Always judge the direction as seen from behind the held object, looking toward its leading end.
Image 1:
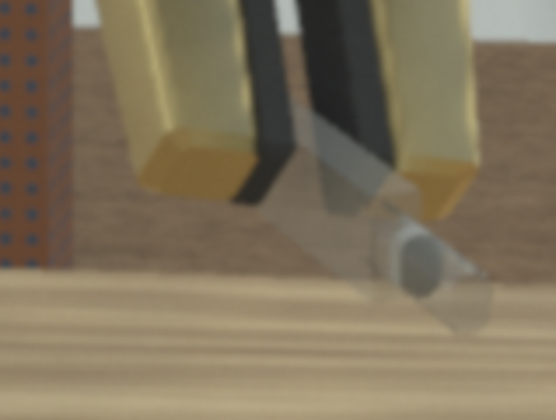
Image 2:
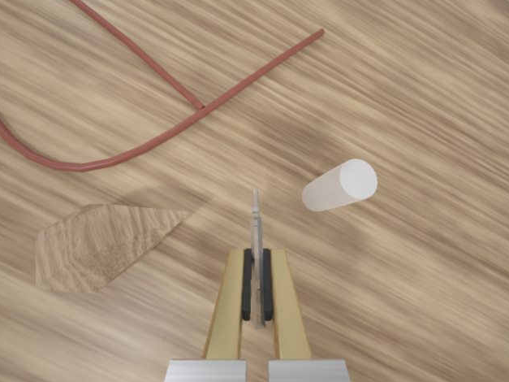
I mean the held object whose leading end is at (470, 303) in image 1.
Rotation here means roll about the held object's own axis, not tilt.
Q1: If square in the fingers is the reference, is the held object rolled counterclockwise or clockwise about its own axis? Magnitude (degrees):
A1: clockwise, 13°

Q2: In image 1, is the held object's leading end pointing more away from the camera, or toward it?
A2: toward

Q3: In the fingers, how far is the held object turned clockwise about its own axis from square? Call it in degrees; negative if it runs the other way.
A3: 13
